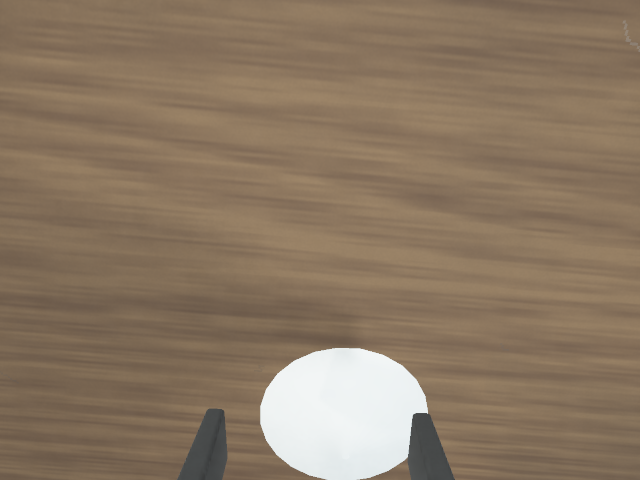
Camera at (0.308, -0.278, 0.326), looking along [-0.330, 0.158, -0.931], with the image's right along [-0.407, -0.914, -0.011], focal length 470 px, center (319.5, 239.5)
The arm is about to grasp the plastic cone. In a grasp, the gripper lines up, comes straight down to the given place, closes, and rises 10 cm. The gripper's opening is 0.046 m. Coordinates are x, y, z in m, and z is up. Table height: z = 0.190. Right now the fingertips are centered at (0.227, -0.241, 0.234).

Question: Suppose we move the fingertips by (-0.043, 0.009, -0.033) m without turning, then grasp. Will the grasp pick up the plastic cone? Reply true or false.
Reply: false

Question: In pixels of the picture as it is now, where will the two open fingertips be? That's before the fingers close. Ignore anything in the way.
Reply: (280, 460) and (411, 462)
